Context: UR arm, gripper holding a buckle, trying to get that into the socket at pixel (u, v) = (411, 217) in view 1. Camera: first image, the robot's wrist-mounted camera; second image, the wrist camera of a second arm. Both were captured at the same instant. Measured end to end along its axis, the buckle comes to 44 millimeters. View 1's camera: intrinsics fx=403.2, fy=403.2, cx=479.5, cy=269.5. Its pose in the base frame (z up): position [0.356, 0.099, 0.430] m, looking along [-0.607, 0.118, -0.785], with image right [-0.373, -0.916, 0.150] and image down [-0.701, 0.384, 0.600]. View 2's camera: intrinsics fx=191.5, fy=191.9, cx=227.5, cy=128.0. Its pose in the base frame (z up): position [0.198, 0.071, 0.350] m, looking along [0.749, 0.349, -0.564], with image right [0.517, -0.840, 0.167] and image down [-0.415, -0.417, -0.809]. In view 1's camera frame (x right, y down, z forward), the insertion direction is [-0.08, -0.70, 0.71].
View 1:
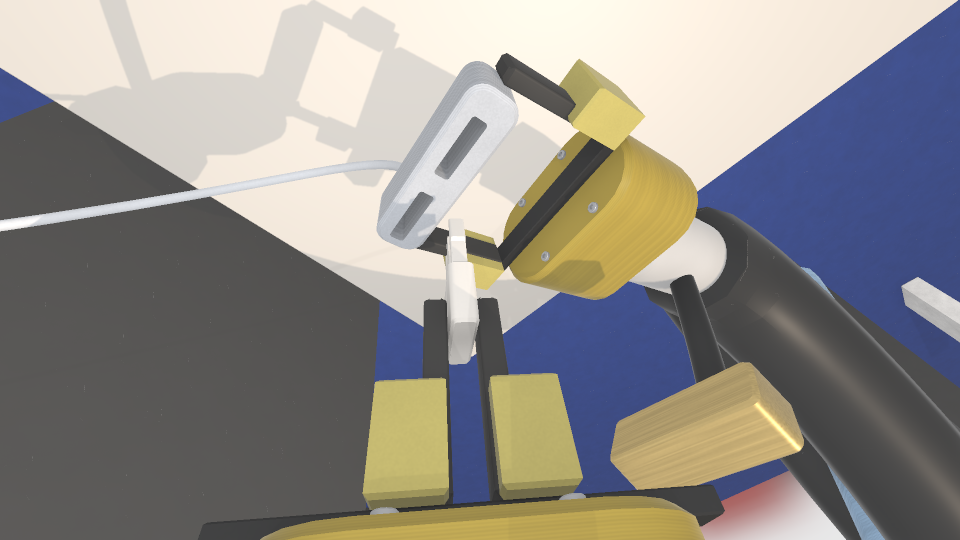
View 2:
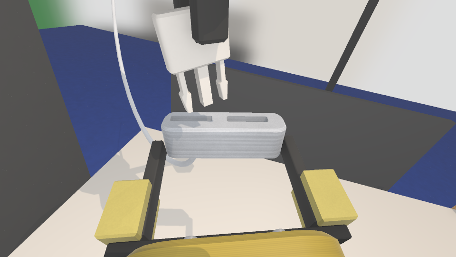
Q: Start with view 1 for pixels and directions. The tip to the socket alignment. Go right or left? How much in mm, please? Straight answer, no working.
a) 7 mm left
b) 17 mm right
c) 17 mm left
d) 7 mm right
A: c
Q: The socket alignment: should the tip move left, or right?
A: left
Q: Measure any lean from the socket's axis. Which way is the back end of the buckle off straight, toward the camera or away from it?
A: Away from the camera, by 7°.
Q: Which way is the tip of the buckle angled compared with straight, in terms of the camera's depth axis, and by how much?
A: Toward the camera, 7°
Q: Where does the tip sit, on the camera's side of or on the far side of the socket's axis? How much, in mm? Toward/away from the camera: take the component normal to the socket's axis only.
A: camera's side, 3 mm
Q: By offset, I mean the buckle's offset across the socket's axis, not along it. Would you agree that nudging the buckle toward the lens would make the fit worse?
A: Yes
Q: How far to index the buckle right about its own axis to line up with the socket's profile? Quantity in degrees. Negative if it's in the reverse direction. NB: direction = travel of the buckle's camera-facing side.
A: 29
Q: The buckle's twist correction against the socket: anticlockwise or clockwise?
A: The twist correction is clockwise.
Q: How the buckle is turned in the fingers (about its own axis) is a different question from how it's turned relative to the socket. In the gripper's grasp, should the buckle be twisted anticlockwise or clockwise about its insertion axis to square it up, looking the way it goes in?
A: Anticlockwise
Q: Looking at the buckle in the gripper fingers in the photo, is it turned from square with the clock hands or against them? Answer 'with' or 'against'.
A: with
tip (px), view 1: (453, 240)
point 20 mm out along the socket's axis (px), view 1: (409, 249)
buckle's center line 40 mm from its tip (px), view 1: (460, 333)
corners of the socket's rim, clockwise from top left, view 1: (420, 190), (434, 197), (402, 241), (388, 235)
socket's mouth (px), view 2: (191, 118)
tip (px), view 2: (206, 103)
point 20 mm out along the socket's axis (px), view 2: (188, 89)
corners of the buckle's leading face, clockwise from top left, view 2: (184, 108), (222, 94), (227, 98), (188, 113)
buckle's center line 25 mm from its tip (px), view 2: (198, 57)
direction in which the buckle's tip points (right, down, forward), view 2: [0.07, 0.75, 0.66]
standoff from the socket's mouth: 18 mm
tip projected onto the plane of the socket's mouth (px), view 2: (207, 130)
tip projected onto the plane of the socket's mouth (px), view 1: (452, 211)
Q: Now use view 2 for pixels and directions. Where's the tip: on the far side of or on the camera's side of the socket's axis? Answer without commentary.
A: camera's side
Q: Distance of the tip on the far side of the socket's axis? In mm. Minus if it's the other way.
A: -14
